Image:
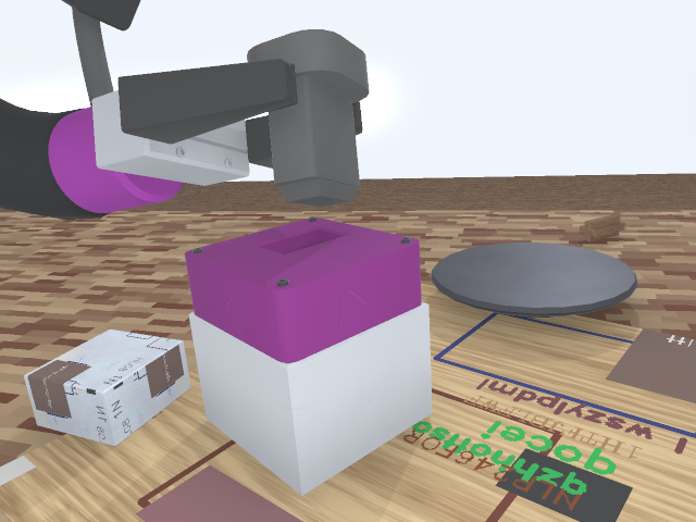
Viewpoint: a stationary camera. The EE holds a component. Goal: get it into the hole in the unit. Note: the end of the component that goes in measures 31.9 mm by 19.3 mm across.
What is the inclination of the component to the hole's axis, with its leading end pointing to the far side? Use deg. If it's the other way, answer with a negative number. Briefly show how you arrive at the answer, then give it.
If it were straight, the component would be seen about 78° from end-on
It's seen about 99° from end-on
Its top leans 99 - 78 = 21° to the far side, so its leading end points to the near side
Answer: -21
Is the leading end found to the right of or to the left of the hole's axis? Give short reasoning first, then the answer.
Leading end at (320, 201), hole at (302, 239)
Gap along the axis ≈ 14.3 mm
Pushed straight in, it lands at (323, 233)
Its miss has a component of 21.7 px right
Scale that way ≈ 2.28 px/mm
Offset = 21.7 / 2.28 = 9.5 mm
Answer: Right
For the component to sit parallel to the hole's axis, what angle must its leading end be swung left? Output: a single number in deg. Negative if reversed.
0
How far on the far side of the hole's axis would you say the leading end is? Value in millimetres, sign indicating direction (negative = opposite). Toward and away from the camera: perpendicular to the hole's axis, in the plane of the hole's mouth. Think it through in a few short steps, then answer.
Leading end at (320, 201), hole at (302, 239)
Gap along the axis ≈ 14.3 mm
Pushed straight in, it lands at (323, 233)
Its miss has a component of 4.4 px to the far side
Scale that way ≈ 0.61 px/mm
Offset = 4.4 / 0.61 = 7.2 mm
Answer: 7.2
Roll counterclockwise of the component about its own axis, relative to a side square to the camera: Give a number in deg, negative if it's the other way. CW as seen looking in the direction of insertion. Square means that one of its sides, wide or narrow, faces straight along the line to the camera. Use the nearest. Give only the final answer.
-30
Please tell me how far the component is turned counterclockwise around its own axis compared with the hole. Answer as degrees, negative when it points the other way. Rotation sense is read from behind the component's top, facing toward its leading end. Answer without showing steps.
22
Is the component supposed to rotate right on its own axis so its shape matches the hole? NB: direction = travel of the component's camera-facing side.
No
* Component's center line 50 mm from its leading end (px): (310, 90)
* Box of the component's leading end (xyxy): [288, 195, 351, 206]
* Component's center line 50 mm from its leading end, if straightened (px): (310, 83)
